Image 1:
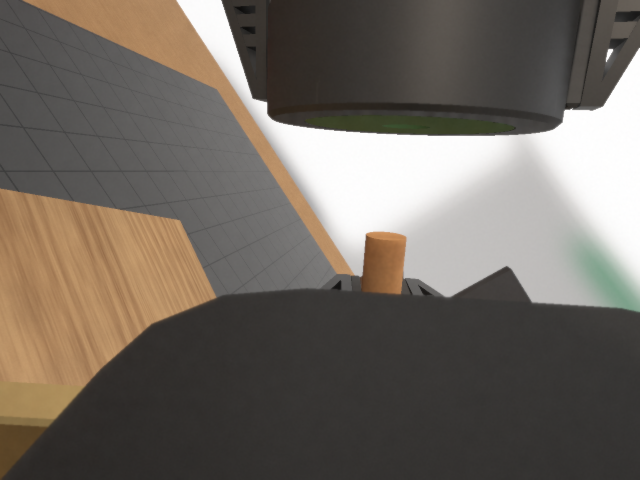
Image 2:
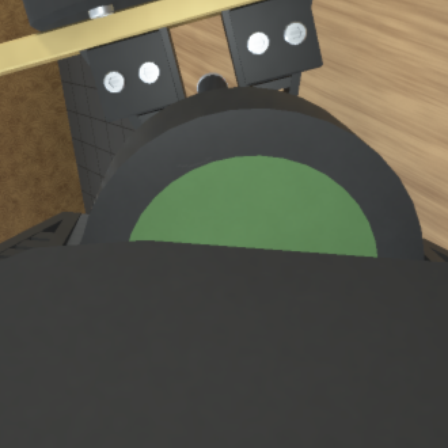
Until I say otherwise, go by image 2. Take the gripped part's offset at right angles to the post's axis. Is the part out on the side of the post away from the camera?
No
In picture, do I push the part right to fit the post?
Yes
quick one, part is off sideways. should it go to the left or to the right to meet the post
to the right
